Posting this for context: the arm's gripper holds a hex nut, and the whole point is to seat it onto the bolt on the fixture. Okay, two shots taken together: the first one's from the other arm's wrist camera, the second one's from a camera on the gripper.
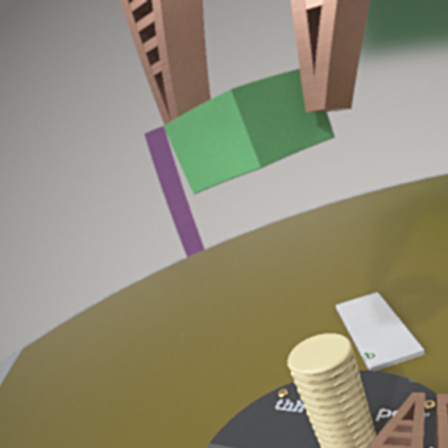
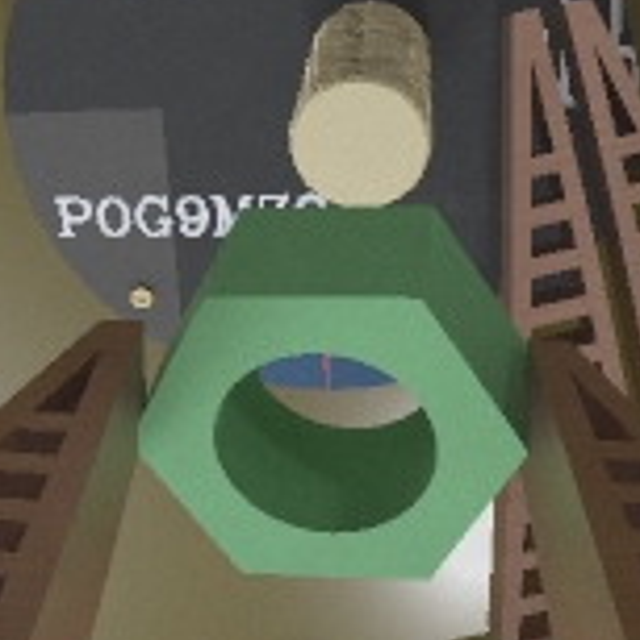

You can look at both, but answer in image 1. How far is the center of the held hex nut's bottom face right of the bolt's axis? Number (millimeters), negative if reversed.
0.5
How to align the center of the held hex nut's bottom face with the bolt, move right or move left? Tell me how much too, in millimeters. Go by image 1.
Left, 0.5 mm
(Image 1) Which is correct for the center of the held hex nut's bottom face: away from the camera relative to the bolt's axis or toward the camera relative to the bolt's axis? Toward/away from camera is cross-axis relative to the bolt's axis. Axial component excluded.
Toward
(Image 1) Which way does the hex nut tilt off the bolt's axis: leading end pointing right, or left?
Right
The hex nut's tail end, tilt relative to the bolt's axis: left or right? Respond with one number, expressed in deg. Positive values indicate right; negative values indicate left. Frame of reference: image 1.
-5.7
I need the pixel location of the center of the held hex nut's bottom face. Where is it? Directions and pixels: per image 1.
(263, 159)
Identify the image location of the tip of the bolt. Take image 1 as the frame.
(318, 350)
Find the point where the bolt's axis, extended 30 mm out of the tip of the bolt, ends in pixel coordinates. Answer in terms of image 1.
(294, 273)
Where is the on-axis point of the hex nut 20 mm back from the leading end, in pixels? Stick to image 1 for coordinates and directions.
(239, 96)
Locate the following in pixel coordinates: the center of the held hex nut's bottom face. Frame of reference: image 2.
(347, 346)
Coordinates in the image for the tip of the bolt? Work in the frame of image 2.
(360, 144)
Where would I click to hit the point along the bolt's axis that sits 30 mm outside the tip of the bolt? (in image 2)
(350, 216)
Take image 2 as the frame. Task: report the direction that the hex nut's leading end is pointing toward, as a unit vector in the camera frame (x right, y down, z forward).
[0.21, -0.54, 0.82]
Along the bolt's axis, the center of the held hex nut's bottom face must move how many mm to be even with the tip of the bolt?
67.0 mm
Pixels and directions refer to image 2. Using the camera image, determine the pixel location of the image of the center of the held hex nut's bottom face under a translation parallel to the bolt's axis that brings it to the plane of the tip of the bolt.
(369, 152)
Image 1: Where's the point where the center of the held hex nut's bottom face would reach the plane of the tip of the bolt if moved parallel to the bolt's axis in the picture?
(320, 353)
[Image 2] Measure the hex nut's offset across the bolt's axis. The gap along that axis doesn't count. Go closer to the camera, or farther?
Closer.
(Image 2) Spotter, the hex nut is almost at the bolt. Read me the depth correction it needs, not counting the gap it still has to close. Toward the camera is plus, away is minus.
+1.1 mm
